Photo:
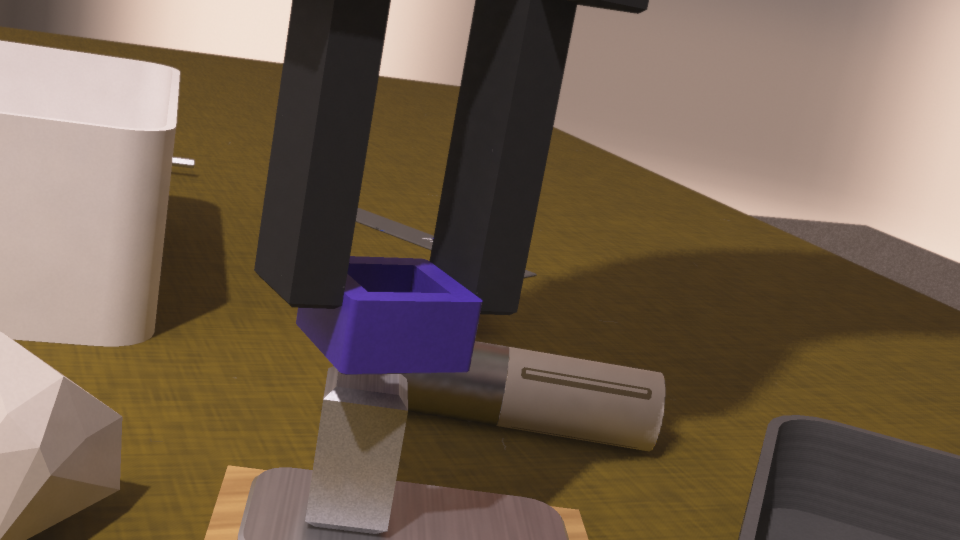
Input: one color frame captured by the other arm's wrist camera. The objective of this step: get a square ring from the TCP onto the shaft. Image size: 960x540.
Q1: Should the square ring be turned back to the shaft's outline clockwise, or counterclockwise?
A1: clockwise

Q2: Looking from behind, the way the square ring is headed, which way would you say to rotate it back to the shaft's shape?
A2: Clockwise.

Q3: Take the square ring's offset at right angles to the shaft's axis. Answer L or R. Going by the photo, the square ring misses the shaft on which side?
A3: R

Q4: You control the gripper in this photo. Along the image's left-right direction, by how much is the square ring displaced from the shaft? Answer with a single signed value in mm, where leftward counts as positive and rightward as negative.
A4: -1.4 mm

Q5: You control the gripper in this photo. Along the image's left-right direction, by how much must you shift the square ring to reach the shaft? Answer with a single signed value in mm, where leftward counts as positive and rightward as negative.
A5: +1.4 mm

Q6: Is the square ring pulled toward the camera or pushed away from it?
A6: pulled

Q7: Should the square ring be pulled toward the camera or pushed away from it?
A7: pushed

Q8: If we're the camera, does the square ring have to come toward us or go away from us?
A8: away from us
